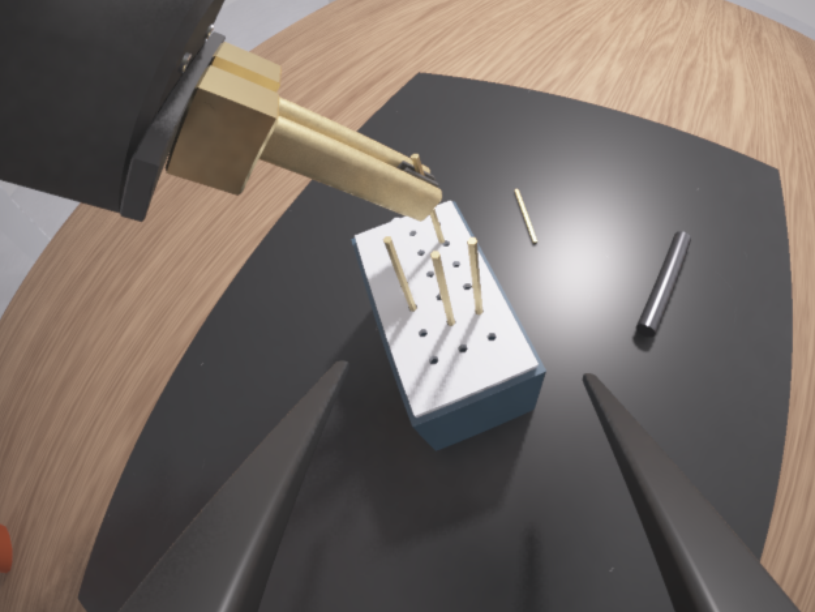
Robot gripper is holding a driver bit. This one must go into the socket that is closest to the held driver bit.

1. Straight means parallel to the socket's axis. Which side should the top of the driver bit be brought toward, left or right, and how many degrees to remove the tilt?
Right, 4°
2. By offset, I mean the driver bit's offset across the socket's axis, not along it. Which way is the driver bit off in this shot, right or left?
It's off to the left.
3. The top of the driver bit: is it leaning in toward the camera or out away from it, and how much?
Out away from the camera, 3 degrees
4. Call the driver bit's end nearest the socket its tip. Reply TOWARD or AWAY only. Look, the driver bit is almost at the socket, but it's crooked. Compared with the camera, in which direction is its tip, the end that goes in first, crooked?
TOWARD
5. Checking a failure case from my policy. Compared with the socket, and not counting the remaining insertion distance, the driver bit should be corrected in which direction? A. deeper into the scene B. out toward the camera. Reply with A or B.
B
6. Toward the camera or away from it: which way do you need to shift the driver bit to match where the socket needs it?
Toward
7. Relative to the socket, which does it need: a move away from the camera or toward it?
toward
